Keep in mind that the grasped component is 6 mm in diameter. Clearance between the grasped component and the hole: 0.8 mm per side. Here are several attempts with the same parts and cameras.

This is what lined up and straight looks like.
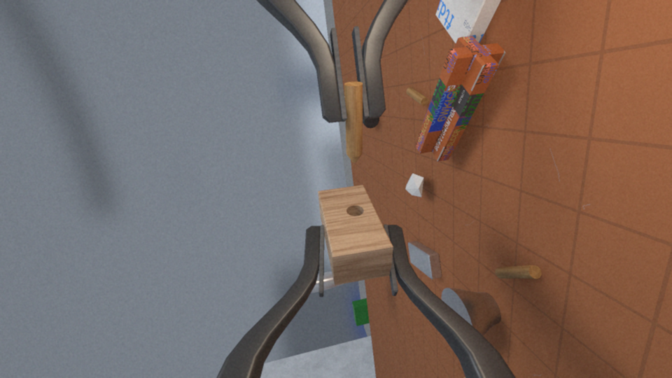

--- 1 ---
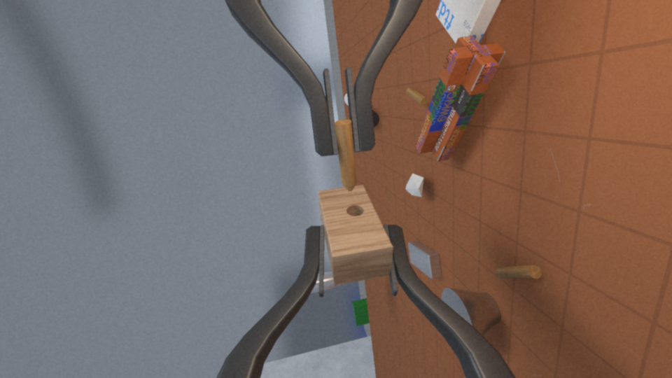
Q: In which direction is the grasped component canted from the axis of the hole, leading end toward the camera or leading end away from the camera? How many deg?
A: toward, 2°

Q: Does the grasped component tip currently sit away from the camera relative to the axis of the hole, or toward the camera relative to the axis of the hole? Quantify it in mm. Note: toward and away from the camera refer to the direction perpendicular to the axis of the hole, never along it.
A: toward, 0.4 mm

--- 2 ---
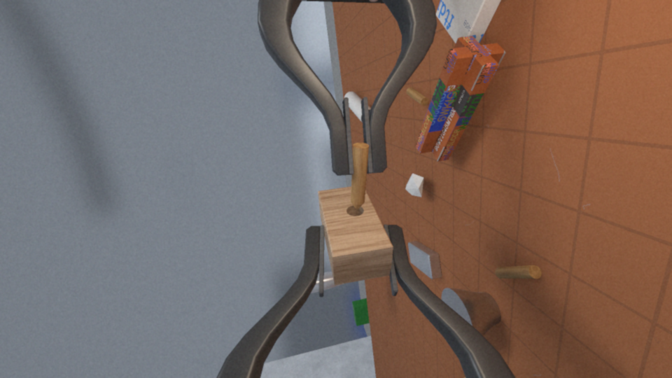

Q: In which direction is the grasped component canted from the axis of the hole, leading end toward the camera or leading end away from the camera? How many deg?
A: toward, 4°

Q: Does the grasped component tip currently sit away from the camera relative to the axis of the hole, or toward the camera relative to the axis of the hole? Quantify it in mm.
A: away, 1.5 mm

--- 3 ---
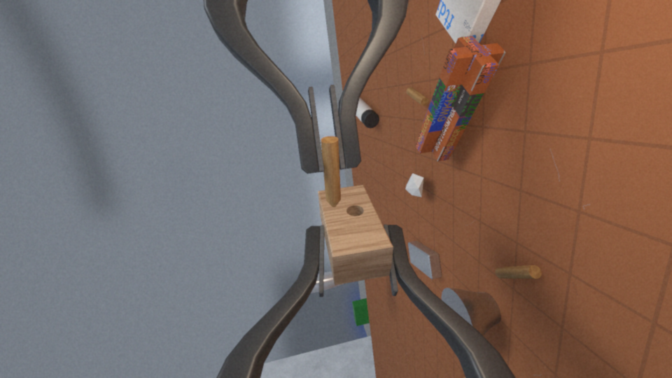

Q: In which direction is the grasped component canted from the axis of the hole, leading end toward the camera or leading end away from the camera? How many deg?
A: 0°

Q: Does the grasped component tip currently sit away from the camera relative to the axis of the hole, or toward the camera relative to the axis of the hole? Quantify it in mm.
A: toward, 5.4 mm

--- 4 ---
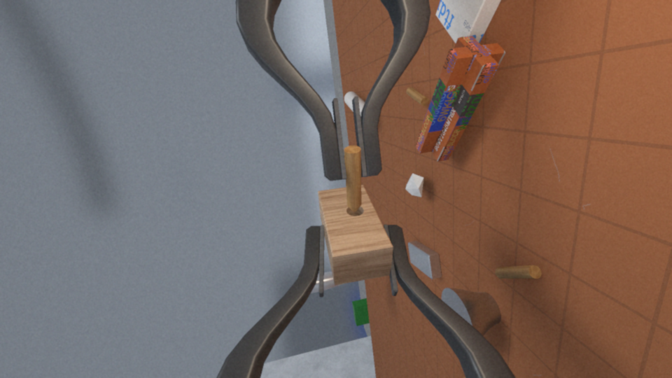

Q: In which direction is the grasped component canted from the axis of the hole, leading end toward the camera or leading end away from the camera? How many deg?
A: away, 2°

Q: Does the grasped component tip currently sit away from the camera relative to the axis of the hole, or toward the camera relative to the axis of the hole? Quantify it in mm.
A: toward, 2.2 mm

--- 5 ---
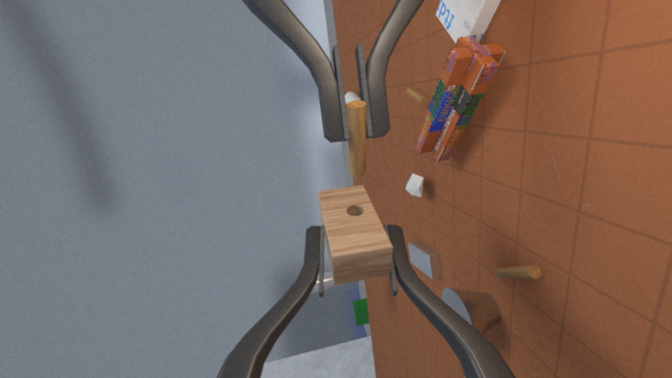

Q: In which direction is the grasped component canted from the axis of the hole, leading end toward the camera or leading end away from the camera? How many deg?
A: away, 4°

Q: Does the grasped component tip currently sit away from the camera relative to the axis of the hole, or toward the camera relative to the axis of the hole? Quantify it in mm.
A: toward, 5.8 mm

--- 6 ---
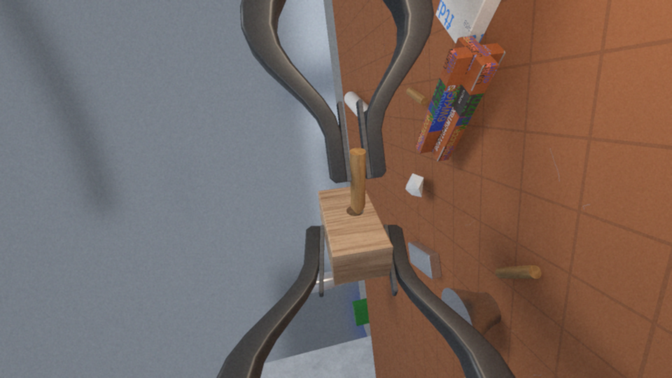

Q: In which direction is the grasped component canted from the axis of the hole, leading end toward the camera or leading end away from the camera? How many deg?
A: 0°

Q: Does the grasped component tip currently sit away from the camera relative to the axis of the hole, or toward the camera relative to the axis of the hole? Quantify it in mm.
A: toward, 1.7 mm

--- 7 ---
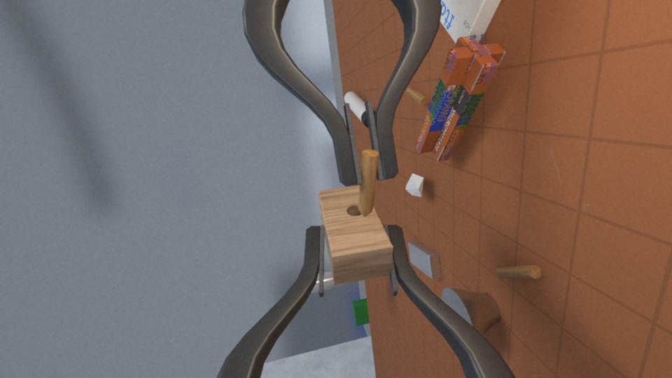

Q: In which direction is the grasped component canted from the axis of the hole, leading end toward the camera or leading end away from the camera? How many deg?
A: toward, 1°

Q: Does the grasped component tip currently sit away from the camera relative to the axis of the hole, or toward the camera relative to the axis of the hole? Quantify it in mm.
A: toward, 3.6 mm
